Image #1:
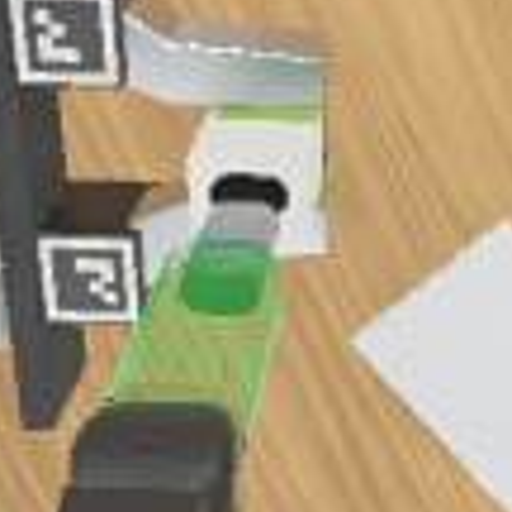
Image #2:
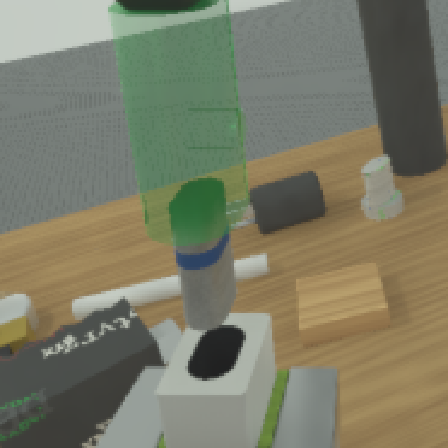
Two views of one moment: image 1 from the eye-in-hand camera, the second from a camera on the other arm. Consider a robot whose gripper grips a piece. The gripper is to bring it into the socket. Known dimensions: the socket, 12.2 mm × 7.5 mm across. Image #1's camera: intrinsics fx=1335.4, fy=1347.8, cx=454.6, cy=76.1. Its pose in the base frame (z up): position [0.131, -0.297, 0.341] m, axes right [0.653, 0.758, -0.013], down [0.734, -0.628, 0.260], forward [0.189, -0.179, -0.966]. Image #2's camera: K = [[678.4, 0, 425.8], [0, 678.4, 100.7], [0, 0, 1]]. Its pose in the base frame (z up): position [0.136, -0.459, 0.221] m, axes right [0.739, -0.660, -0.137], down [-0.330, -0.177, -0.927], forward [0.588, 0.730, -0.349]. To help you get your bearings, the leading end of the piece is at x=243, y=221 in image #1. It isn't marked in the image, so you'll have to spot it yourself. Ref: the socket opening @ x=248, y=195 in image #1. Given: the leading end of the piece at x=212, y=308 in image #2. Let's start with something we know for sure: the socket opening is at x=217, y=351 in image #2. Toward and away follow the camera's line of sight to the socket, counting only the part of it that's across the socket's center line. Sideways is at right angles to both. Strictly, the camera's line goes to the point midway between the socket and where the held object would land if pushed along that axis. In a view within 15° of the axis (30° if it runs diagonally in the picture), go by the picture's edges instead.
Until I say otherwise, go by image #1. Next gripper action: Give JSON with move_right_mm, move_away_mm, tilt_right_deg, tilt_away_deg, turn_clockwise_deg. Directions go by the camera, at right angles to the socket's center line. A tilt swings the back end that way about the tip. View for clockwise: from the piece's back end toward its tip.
{"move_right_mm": -0.4, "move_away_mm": 0.2, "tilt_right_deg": 0, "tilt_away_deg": 0, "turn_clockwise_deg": 0}
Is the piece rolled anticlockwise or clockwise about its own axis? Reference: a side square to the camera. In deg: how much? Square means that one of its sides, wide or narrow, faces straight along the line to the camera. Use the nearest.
Anticlockwise, 19°
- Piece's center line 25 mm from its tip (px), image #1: x=210, y=318
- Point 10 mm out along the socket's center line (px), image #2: x=209, y=297
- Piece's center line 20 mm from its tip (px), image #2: x=196, y=191
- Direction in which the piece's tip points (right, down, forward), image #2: [0.00, 0.93, 0.36]
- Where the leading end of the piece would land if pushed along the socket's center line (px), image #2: x=217, y=348
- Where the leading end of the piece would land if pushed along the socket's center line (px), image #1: x=251, y=195
